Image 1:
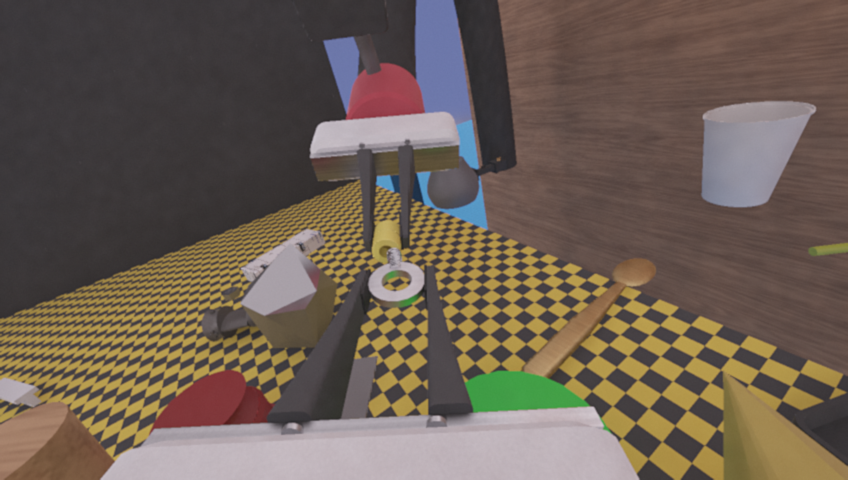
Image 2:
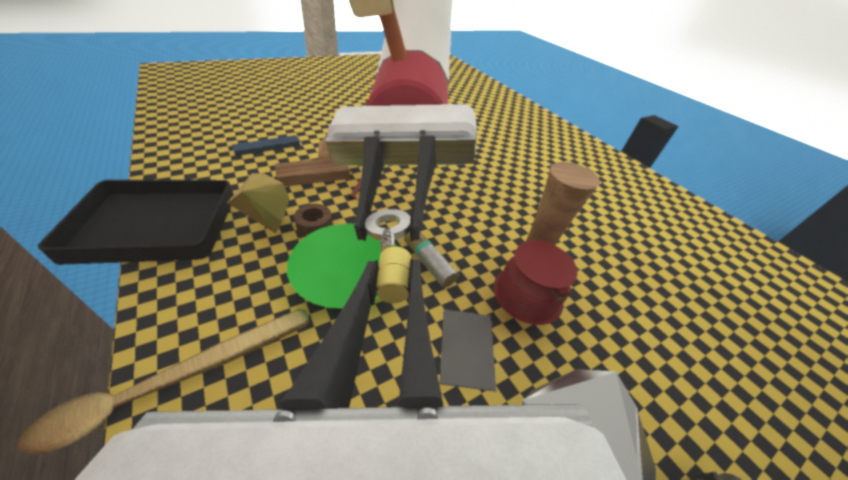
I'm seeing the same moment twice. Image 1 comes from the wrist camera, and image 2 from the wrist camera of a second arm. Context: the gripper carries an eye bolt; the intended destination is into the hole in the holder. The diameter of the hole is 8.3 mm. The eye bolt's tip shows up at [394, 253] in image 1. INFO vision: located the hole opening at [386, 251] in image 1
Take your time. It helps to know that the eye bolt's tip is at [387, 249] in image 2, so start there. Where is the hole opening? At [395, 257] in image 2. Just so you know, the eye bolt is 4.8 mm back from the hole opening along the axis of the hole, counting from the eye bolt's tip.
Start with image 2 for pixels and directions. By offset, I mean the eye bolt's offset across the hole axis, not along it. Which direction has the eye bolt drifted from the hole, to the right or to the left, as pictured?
It has drifted to the left.

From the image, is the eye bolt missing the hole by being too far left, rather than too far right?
Yes

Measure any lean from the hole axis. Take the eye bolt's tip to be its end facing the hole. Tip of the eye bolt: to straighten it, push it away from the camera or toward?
Away

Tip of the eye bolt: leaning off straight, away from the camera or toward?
Toward

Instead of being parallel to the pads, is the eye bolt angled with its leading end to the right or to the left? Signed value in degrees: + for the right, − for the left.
7
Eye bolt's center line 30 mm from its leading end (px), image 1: [398, 292]
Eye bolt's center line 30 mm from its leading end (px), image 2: [388, 219]
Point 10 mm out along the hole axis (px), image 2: [396, 244]
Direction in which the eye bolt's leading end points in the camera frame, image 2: [0.07, 0.59, -0.80]
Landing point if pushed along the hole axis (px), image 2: [386, 255]
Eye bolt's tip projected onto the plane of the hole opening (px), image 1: [394, 249]

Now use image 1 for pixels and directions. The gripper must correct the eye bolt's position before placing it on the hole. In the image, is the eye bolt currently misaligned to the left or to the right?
To the right
